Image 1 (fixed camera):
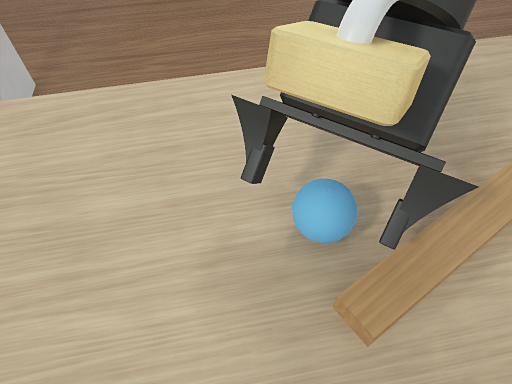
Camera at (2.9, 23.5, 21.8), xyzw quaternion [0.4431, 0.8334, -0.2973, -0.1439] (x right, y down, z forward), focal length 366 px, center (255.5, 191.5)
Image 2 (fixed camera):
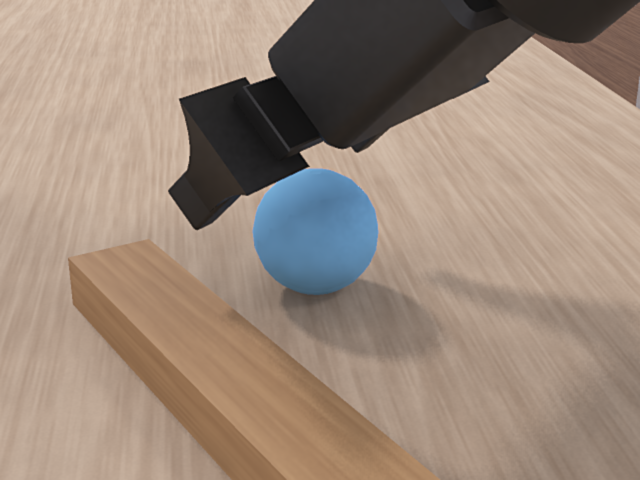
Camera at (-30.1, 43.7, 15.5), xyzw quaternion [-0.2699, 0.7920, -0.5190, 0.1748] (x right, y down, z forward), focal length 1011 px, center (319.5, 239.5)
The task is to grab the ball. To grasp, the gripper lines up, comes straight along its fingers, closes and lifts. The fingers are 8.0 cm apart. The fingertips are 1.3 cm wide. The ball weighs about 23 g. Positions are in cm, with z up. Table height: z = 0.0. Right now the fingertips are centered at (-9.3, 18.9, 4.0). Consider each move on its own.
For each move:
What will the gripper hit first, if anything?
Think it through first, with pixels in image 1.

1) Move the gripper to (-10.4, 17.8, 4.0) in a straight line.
Path of the gripper's tip: (314, 210) to (307, 190)
Height above the table: 4.0 cm to 4.0 cm
Nothing is in the way.
Answer: Nothing

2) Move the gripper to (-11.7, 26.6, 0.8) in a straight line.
Path of the gripper's tip: (314, 210) to (438, 269)
Height above the table: 4.0 cm to 0.8 cm
After 2.5 cm, a finger hits the ball at (296, 196).
Answer: The ball

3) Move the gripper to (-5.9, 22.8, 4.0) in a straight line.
Path of the gripper's tip: (314, 210) to (350, 290)
Height above the table: 4.0 cm to 4.0 cm
Nothing is in the way.
Answer: Nothing

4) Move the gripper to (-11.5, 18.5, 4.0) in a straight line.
Path of the gripper's tip: (314, 210) to (327, 183)
Height above the table: 4.0 cm to 4.0 cm
Nothing is in the way.
Answer: Nothing
